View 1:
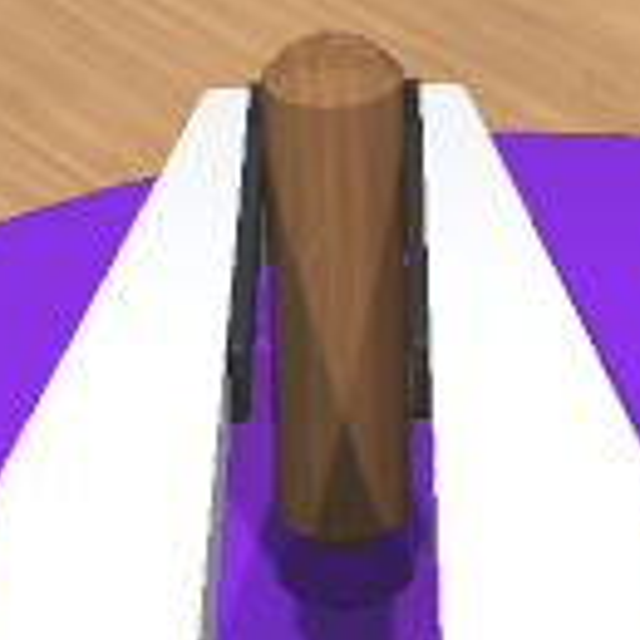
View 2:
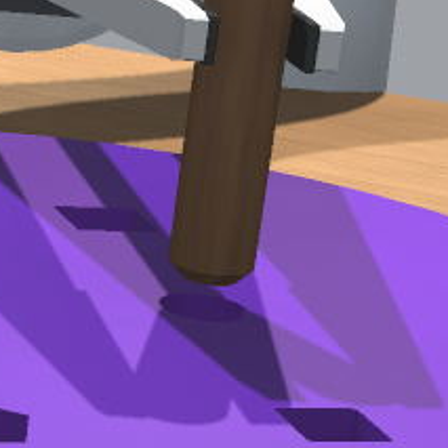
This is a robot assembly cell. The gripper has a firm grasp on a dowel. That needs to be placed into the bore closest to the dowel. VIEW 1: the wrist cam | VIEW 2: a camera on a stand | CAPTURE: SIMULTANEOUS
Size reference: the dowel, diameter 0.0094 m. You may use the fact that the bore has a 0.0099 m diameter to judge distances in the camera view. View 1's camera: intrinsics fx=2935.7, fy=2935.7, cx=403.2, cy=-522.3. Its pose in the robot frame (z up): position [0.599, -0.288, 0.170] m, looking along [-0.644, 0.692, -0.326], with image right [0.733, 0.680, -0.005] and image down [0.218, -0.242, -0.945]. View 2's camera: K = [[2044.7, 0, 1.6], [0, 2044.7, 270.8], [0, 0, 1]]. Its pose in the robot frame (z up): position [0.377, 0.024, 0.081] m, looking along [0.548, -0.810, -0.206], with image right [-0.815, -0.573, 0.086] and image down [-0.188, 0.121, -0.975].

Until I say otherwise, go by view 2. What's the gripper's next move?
It's lined up and straight, so slide it straight in.
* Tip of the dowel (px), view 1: (343, 521)
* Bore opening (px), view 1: (346, 565)
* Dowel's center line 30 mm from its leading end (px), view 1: (333, 123)
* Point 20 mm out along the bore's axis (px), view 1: (340, 305)
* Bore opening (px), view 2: (203, 307)
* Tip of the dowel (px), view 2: (209, 277)
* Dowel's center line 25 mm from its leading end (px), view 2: (241, 51)
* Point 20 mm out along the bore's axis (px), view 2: (228, 128)
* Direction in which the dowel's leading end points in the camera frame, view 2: [-0.11, 0.95, 0.28]
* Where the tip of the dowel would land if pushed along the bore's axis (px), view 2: (204, 307)
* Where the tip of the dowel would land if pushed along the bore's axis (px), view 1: (344, 564)
